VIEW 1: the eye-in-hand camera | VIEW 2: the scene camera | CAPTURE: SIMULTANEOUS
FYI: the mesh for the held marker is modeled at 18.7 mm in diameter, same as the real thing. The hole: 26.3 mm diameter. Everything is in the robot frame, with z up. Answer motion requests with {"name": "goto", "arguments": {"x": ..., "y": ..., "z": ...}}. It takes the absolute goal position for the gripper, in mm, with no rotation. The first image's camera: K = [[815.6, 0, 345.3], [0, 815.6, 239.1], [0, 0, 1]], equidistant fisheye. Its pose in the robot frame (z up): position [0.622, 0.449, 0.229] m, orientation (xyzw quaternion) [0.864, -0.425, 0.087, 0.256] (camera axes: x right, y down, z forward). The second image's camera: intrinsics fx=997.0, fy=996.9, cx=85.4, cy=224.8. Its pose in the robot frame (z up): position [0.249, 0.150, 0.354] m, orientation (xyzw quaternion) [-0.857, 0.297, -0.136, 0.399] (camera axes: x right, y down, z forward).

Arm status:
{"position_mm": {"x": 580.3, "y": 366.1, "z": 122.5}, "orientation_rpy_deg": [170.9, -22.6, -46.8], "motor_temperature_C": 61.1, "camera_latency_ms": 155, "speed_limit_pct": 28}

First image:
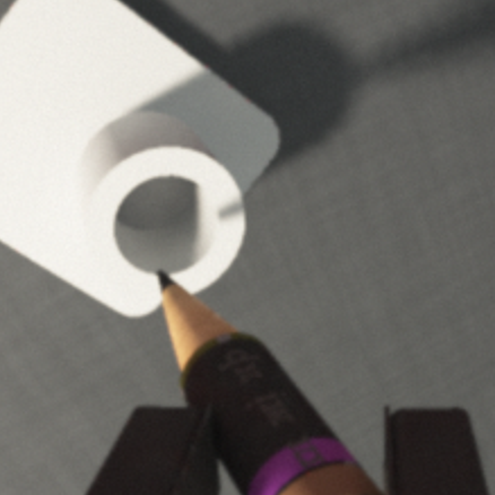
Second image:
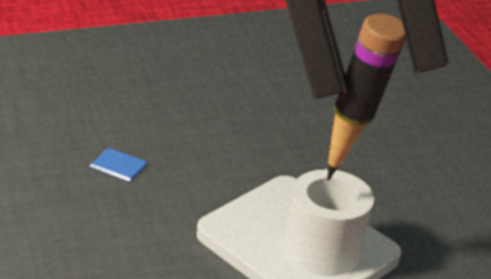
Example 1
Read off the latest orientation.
[170.9, -22.6, -46.8]
